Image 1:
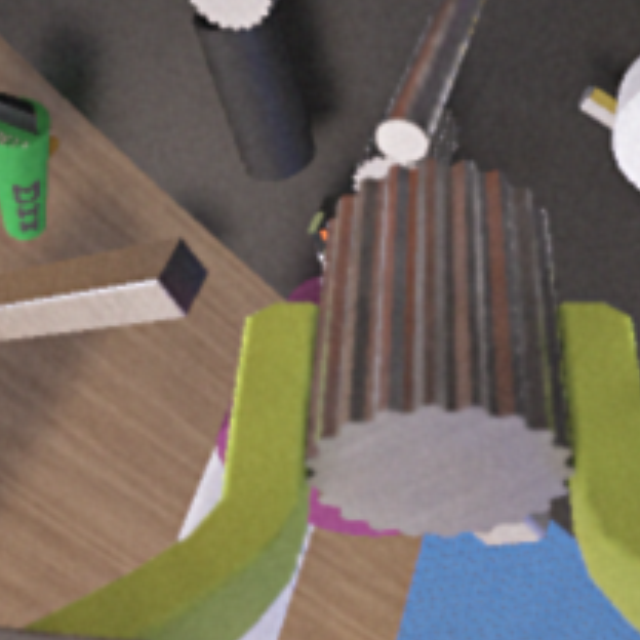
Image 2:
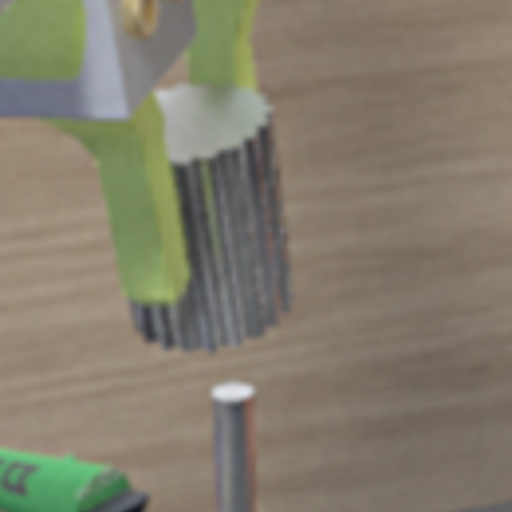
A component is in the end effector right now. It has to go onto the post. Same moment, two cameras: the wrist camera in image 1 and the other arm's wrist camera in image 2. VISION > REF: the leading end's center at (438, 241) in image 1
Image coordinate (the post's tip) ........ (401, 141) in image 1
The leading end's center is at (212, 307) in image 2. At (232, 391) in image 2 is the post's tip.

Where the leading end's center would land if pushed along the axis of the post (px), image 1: (470, 146)

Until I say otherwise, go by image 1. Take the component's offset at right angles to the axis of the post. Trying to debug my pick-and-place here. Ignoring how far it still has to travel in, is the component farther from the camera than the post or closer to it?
Closer

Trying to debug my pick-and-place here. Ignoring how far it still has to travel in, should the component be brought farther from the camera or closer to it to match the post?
Farther
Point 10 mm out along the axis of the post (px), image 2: (229, 315)
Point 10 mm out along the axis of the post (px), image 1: (373, 209)
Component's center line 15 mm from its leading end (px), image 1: (439, 382)
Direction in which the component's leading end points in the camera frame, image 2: [0.19, 0.74, 0.65]
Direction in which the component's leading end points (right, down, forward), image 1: [-0.05, -0.71, 0.70]

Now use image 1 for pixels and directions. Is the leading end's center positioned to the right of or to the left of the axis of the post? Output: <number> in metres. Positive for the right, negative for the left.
0.0065

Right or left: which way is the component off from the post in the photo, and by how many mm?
Right, 6.5 mm
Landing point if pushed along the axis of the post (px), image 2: (217, 412)
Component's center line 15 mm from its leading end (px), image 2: (194, 193)
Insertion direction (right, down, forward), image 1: [0.18, -0.68, 0.71]

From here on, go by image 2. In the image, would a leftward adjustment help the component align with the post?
No

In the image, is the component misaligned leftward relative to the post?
Yes
